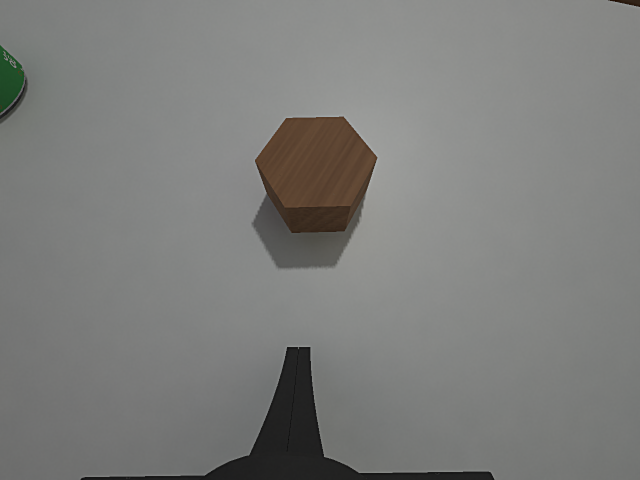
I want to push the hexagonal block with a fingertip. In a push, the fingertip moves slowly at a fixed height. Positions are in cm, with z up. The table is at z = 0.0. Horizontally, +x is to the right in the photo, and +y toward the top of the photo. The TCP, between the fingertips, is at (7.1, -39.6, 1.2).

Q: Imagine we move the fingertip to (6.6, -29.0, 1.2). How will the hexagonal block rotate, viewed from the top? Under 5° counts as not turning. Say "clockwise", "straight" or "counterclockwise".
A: clockwise

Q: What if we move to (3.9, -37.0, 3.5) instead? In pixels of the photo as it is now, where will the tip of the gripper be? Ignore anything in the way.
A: (227, 297)

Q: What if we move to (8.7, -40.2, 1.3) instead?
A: (331, 369)

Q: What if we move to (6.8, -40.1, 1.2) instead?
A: (293, 365)
